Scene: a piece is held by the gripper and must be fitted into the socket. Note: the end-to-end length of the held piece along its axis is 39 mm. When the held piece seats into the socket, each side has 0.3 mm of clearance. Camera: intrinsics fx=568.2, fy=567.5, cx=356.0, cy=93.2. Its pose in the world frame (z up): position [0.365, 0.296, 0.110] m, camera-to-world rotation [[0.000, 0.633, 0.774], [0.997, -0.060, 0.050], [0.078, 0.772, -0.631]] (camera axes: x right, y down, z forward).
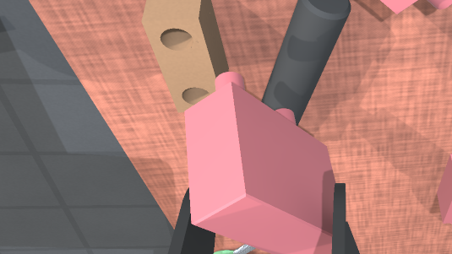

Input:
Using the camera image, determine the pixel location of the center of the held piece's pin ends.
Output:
(256,97)

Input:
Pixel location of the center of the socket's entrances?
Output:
(187,69)

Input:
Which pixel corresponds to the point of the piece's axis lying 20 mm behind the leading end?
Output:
(267,163)

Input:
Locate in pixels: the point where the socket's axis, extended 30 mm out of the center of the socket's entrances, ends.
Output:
(171,176)

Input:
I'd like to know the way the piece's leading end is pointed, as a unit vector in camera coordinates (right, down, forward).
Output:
[-0.23, -0.76, 0.61]

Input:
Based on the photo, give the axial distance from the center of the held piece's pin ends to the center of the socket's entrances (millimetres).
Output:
3

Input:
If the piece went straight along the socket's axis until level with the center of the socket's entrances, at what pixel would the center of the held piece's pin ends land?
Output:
(256,90)

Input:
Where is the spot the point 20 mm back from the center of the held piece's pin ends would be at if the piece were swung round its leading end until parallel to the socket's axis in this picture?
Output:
(253,164)

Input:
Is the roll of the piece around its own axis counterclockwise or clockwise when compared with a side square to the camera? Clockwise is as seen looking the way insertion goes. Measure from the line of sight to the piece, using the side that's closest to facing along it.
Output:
Counterclockwise

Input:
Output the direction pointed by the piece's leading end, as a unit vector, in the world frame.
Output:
[-0.01, -0.16, -0.99]

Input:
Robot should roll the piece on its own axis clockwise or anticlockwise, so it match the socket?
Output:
clockwise

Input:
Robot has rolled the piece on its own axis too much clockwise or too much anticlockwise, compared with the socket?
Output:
anticlockwise

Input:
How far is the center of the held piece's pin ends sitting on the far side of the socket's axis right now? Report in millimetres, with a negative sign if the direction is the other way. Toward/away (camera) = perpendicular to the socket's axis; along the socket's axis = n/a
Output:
+5

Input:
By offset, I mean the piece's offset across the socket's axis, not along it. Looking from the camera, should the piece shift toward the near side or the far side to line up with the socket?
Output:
Near side

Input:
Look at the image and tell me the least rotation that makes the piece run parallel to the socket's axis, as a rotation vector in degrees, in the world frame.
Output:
[9, 0, 0]

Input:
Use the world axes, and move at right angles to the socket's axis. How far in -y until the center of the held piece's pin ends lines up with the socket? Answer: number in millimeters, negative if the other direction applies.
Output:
+16

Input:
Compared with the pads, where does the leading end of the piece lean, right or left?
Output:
Left

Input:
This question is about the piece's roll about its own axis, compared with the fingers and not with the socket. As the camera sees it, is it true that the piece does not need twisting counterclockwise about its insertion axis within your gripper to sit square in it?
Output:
Yes

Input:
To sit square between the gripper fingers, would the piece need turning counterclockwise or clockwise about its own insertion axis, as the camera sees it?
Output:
Clockwise

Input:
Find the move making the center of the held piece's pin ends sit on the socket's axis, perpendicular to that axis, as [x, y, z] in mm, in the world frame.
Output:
[-9.2, -15.6, 0.0]

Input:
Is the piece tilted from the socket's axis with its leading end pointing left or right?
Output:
Left

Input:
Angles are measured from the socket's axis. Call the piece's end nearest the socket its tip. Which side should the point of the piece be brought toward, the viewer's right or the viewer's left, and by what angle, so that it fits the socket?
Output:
The viewer's right, 9°

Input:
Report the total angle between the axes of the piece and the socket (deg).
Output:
9
